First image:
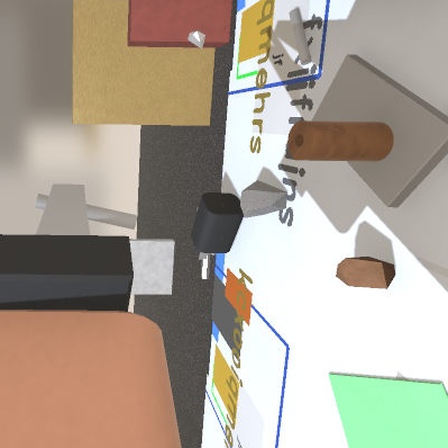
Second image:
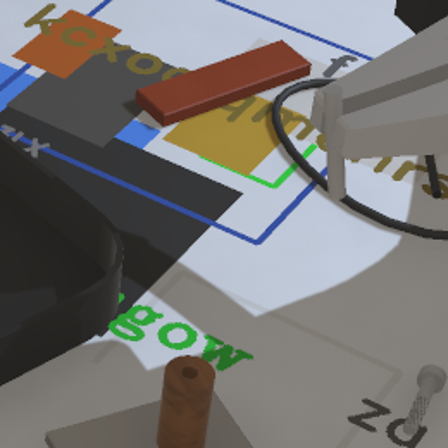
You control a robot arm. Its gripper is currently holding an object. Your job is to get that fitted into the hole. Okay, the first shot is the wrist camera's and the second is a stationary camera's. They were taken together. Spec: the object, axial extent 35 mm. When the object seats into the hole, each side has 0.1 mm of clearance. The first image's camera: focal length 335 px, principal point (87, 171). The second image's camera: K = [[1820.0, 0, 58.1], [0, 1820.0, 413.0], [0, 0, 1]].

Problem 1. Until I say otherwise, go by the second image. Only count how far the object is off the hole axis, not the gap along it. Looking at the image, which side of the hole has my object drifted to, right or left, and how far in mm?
Right, 35.0 mm

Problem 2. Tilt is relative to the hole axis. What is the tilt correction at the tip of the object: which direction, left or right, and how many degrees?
Left, 11.1°

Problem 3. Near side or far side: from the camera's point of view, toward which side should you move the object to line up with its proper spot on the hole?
Near side

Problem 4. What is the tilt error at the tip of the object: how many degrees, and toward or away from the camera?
4.0° toward the camera

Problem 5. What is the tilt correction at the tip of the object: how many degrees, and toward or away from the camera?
4.0° away from the camera
